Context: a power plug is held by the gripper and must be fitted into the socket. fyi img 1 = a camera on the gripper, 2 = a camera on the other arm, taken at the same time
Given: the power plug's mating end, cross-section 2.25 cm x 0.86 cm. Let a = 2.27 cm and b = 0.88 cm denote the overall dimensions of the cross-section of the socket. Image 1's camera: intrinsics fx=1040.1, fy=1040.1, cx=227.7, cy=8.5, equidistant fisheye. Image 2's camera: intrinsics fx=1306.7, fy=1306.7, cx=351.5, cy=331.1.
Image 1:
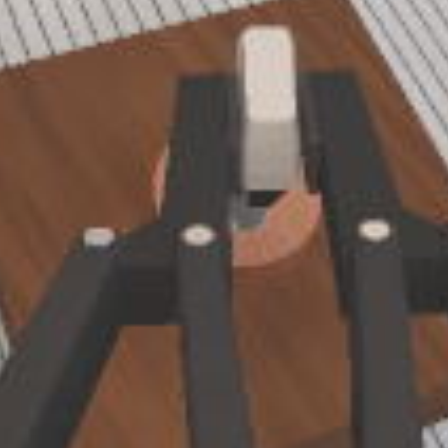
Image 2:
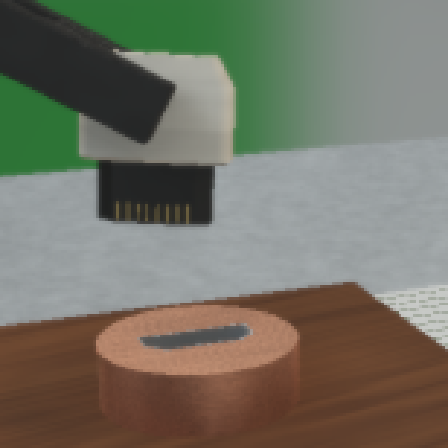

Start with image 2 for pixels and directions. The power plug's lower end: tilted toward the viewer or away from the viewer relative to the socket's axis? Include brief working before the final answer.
If it were straight, the power plug would be seen about 75° from end-on
It's seen about 82° from end-on
Its upper end leans 82 - 75 = 7° away from the viewer, so its lower end points toward the viewer
=> Toward

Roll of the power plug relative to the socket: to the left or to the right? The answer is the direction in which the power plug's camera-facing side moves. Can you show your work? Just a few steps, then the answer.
Across its lower end, its midline runs from [97, 218] to [211, 224]
Matched to the socket, that would run from [98, 221] to [209, 221]
So it's rolled about 22° to the left
=> Left

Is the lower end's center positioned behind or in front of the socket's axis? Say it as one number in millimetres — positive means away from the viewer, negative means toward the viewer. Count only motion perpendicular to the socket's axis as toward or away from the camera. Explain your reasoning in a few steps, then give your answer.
Image 2: lower end at [154, 221], socket at [198, 337]
Image 1: lower end at [265, 163], socket at [238, 188]
Let g be the gap along the axis, d the offset away from image 2's camera, and s the offset to the right in image 2
s ≈ -7.6 mm
In image 2 it looks 23.4 mm out along the axis: 0.94 g + 0.34 d + 0.01 s = 23.4
In image 1 it looks 4.4 mm across the axis (right is positive): -0.94 d - 0.35 s = 4.4
Solving: g = 25.6 mm, d = -1.9 mm
=> -1.9

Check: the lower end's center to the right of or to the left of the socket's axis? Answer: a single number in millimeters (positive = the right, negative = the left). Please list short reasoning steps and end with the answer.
Lower end at [154, 221], socket at [198, 337]
Gap along the axis ≈ 25.6 mm
Pushed straight in, it lands at [160, 342]
Its miss has a component of 37.5 px to the left
Scale that way ≈ 4.91 px/mm
Offset = 37.5 / 4.91 = 7.6 mm
=> -7.6

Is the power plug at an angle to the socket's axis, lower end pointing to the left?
Yes
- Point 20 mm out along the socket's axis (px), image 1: [249, 146]
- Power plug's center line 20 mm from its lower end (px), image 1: [267, 109]
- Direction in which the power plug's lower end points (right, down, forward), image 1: [0.01, 0.66, 0.75]
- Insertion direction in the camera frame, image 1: [-0.12, 0.62, 0.78]
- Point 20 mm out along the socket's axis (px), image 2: [194, 244]
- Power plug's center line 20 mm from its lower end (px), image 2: [157, 119]
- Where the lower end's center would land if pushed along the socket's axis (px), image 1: [249, 216]
